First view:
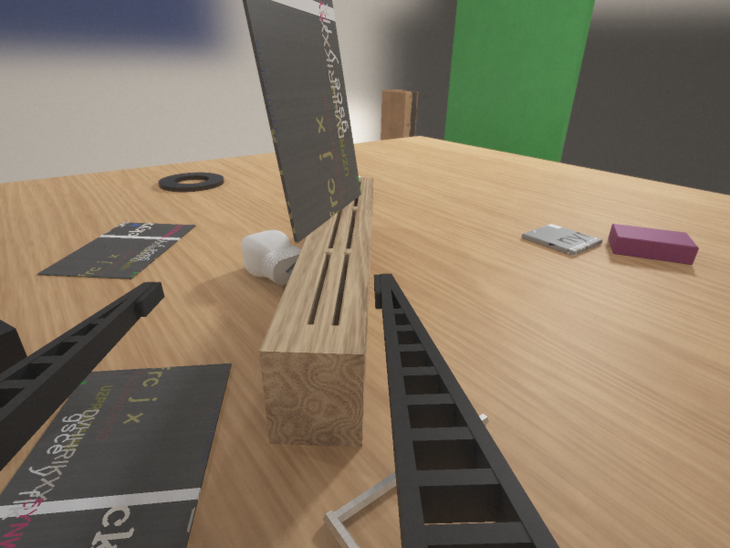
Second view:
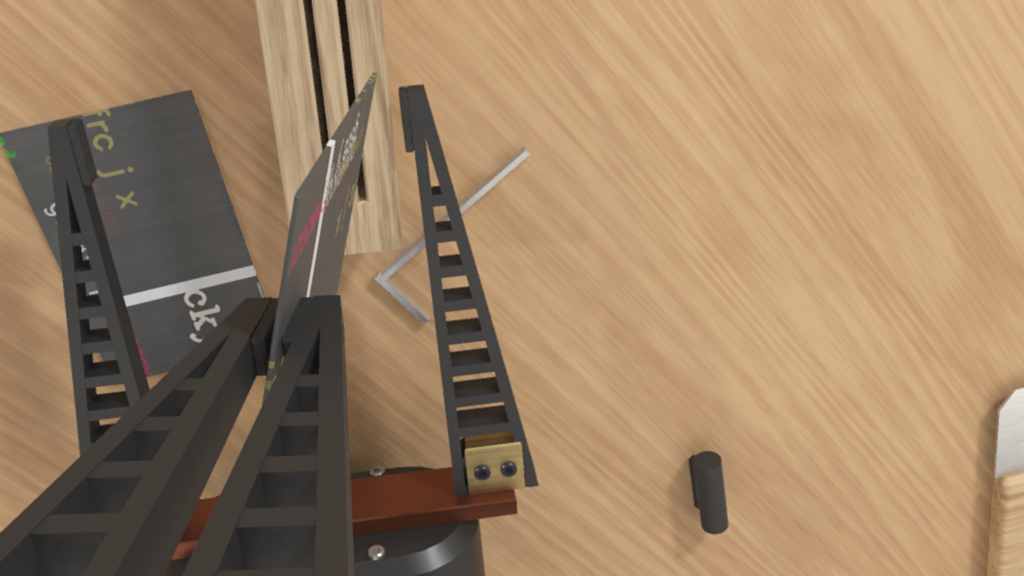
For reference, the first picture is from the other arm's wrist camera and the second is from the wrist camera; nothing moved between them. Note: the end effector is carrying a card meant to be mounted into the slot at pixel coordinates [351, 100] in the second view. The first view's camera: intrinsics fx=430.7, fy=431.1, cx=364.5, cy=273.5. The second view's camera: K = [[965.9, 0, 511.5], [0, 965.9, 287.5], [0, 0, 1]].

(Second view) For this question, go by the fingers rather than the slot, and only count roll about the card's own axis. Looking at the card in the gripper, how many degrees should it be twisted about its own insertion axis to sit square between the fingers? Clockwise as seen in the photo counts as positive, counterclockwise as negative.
-15°
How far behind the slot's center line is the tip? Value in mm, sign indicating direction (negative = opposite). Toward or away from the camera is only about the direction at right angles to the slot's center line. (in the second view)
11
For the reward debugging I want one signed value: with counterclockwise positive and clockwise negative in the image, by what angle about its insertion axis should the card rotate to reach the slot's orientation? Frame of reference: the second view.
15°
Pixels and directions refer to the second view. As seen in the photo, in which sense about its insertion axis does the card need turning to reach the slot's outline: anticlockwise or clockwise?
anticlockwise
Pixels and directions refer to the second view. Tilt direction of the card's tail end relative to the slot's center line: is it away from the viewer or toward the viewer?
Toward
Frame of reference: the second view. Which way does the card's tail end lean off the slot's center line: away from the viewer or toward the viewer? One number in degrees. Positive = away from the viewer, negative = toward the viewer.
-4
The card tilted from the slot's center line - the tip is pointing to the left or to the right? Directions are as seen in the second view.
Right
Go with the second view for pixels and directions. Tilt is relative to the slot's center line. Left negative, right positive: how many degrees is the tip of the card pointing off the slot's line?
10°
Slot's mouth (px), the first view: (341, 283)
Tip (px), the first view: (333, 215)
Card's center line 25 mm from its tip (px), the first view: (319, 132)
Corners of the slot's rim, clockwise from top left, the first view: (344, 253), (349, 253), (338, 323), (331, 323)
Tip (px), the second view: (354, 187)
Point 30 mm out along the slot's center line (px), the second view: (355, 139)
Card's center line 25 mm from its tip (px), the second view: (336, 224)
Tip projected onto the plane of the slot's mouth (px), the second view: (351, 144)
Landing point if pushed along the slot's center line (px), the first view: (335, 298)
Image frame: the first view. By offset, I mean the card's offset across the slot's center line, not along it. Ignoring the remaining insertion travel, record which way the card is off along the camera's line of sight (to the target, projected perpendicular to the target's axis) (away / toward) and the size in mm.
Toward, 11 mm
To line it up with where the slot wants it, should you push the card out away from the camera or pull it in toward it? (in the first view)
Push out
